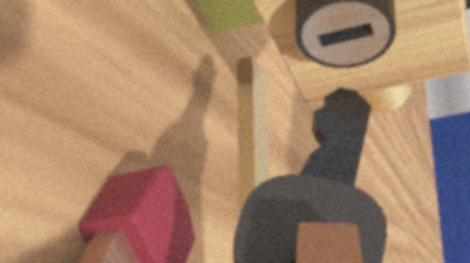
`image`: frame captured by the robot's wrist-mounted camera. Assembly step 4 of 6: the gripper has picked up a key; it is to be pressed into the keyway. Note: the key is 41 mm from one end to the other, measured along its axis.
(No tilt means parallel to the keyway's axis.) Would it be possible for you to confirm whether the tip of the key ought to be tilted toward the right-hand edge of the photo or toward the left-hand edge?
It ought to be tilted toward the left-hand edge.
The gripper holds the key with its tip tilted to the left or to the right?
The tip is tilted to the right.
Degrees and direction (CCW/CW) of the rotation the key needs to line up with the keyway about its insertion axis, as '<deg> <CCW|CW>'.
22 CCW
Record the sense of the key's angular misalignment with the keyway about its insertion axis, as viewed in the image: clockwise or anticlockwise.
clockwise
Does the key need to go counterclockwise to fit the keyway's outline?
Yes
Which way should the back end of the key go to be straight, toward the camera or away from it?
Away from the camera, by 13°.
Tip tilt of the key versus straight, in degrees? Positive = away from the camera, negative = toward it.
+13°
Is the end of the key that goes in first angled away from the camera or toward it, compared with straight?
away
